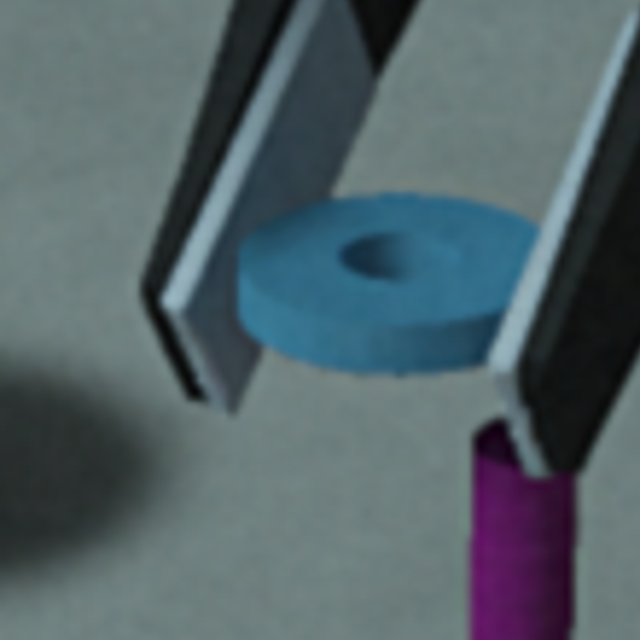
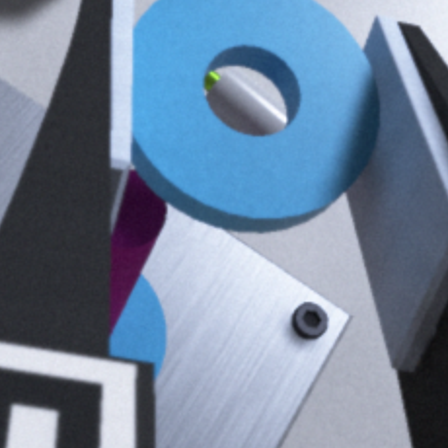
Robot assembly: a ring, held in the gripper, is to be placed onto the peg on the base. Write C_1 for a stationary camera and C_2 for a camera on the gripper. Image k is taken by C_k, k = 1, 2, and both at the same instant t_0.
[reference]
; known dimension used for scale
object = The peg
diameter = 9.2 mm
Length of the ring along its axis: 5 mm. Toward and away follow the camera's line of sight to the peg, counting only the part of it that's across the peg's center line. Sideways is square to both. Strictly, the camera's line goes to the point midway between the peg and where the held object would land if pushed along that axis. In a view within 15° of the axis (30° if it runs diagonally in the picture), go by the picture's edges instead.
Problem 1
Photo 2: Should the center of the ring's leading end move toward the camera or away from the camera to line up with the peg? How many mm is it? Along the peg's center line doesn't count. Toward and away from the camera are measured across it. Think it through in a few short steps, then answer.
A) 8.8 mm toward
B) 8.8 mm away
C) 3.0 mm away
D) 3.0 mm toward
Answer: Photo 2: bottom at [239, 109], peg at [124, 207]
Photo 1: bottom at [399, 308], peg at [526, 440]
Let g be the gap along the axis, d the offset away from photo 2's camera, and s the offset to the right in photo 2
s ≈ 6.6 mm
In photo 2 it looks 13.2 mm out along the axis: 0.41 g + 0.91 d - 0.06 s = 13.2
In photo 1 it looks 10.4 mm out along the axis: 0.87 g - 0.39 d + 0.31 s = 10.4
Solving: g = 13.6 mm, d = 8.8 mm
So: A
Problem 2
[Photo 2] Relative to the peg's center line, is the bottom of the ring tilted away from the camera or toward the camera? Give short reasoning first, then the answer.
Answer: If it were straight, the ring would be seen about 31° from end-on
It's seen about 30° from end-on
Its top leans 31 - 30 = 1° toward the camera, so its bottom points away from the camera
So: away
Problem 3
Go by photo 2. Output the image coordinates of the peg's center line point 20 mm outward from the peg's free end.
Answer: [157, 122]
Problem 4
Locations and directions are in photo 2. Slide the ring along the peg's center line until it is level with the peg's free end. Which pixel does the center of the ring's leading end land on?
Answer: [210, 166]
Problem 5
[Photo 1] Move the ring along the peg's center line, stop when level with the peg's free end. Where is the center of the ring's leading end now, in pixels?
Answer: [398, 454]
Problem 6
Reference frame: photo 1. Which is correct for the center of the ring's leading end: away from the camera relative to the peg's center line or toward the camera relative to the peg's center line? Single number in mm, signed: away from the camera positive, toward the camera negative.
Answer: -2.6
